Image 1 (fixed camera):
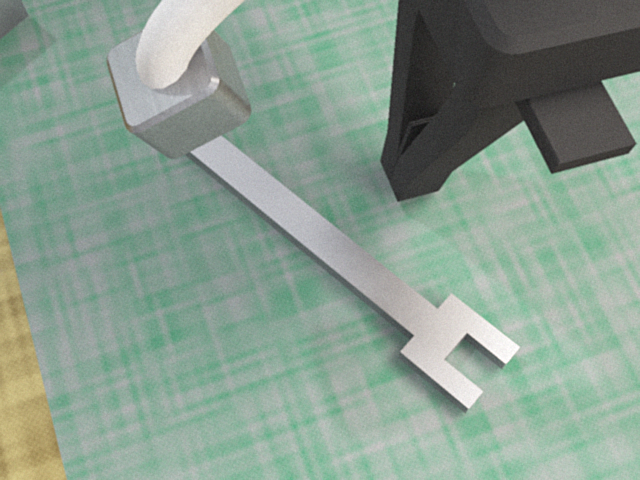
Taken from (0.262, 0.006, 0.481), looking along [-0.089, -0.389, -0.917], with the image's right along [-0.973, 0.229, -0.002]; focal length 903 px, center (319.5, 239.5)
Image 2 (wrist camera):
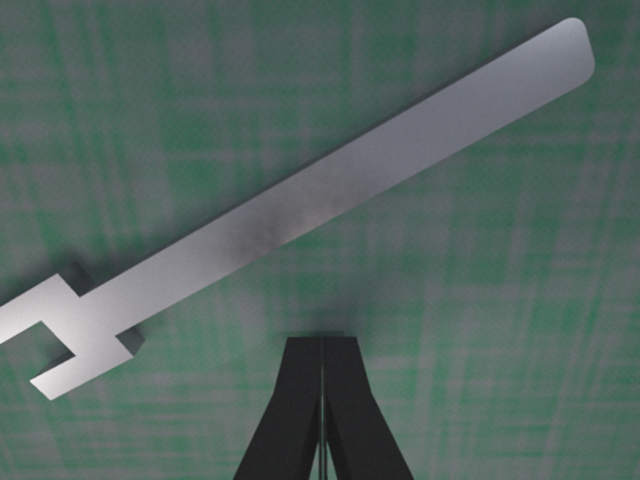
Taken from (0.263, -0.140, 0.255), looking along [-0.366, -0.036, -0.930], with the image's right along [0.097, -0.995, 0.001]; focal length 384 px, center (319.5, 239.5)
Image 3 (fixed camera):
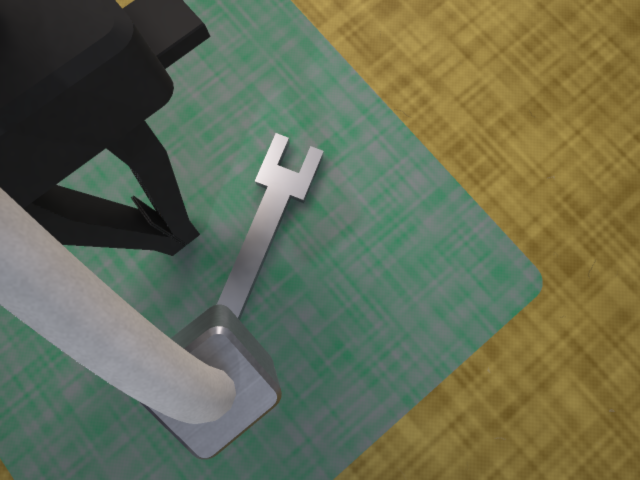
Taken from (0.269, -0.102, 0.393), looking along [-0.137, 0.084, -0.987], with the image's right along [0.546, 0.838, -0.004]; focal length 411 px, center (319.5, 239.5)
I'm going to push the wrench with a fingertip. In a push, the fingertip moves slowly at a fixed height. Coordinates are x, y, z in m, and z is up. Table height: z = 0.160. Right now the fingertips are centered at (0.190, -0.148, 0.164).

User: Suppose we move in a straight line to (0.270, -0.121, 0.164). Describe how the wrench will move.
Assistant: It slides, and turns counterclockwise by about 35° (seen from above).
